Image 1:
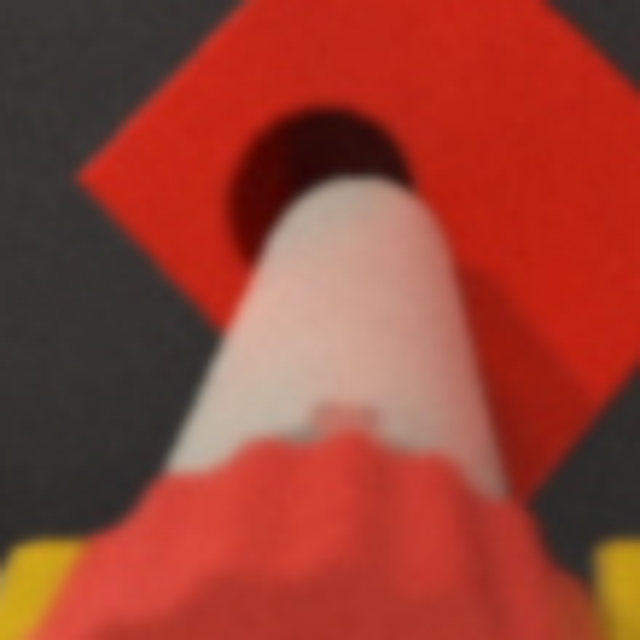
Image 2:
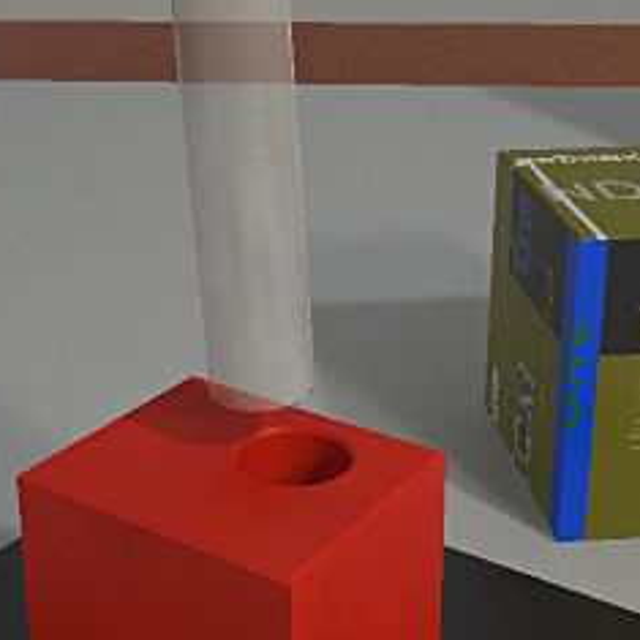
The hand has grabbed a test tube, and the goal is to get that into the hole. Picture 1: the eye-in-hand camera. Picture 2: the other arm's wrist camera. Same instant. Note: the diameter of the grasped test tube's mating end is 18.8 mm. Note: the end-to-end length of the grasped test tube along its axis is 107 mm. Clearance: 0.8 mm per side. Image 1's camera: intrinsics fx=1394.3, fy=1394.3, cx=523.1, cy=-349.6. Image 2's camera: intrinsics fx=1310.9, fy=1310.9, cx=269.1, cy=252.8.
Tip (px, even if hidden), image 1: (356,276)
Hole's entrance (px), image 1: (322,207)
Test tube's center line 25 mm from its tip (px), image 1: (351,334)
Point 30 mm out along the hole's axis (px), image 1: (287,257)
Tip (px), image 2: (262,391)
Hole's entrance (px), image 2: (293,454)
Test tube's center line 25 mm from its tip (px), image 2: (251,260)
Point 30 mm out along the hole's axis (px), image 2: (292,297)
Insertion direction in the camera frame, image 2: [0.01, 0.94, 0.34]
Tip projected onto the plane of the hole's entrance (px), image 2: (263,443)
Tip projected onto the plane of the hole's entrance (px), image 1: (364,257)

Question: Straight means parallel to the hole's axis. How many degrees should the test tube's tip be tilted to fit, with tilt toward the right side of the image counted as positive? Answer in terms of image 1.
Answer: 3.5°

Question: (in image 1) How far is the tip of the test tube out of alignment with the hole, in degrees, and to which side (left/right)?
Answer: 3.5 degrees, left

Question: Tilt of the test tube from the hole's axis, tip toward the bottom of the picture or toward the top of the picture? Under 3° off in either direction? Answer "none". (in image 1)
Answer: none

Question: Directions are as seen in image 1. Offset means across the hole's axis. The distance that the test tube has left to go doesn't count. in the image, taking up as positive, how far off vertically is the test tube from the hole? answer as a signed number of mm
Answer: -5.1 mm

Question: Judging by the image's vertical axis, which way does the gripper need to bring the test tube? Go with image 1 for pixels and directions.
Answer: Up

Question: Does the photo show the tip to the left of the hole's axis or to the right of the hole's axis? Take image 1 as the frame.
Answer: Right

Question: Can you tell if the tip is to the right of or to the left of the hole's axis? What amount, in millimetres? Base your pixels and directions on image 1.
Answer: 4.7 mm right

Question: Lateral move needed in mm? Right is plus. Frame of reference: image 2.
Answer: 5.4 mm

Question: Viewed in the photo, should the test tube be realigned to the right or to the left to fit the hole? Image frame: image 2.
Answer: Right
